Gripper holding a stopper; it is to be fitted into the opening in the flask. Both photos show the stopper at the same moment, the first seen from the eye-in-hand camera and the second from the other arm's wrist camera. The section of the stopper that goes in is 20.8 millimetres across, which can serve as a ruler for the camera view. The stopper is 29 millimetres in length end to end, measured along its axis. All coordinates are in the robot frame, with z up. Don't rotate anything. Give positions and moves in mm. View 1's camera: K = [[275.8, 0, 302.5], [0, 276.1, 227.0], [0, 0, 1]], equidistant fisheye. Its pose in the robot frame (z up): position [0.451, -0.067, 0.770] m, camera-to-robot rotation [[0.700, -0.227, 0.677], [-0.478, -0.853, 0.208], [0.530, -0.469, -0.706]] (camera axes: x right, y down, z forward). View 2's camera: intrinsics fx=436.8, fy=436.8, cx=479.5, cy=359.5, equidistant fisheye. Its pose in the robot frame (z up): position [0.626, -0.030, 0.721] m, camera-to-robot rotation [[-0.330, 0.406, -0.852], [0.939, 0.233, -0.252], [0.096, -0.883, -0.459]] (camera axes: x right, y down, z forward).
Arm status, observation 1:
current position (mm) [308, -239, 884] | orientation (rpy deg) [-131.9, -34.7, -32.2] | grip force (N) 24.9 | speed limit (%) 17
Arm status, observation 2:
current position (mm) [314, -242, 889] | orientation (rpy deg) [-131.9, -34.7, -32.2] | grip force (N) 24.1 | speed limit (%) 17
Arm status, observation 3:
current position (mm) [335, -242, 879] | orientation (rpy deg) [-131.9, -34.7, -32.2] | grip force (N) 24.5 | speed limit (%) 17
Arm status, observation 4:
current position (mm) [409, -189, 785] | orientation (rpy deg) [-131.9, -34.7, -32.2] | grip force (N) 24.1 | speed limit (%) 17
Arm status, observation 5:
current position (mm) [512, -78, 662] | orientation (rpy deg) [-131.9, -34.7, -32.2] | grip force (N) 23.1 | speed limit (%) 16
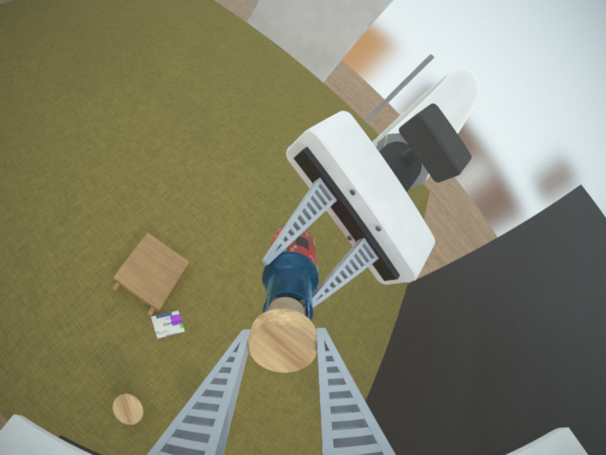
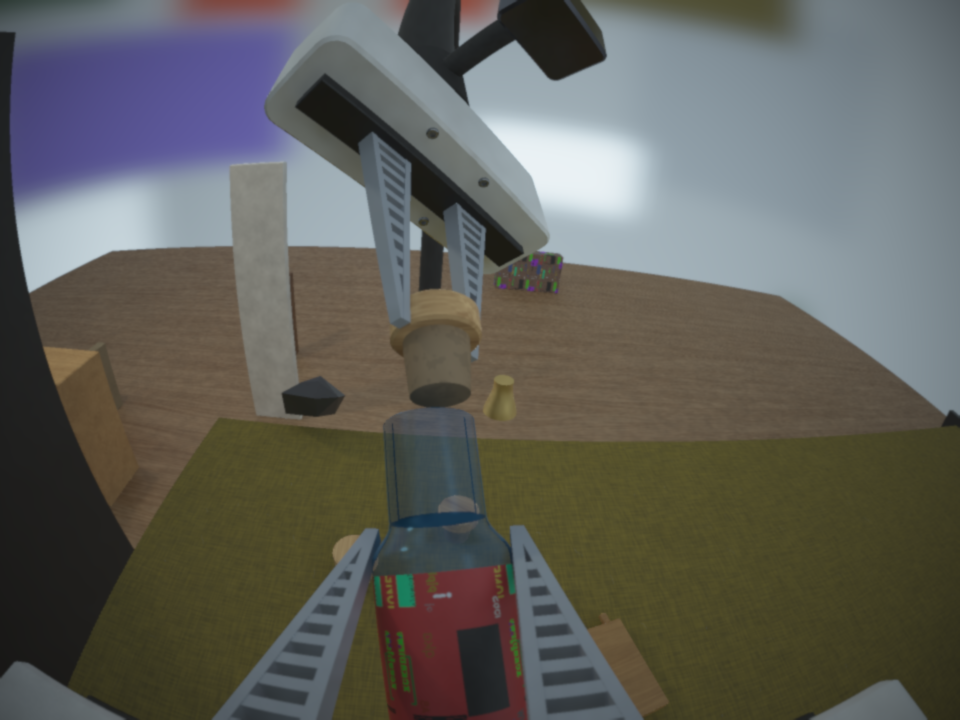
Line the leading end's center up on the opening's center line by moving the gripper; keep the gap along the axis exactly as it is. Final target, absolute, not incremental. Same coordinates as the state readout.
[512, -82, 659]
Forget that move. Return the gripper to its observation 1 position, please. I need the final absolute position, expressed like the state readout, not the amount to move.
[308, -239, 884]
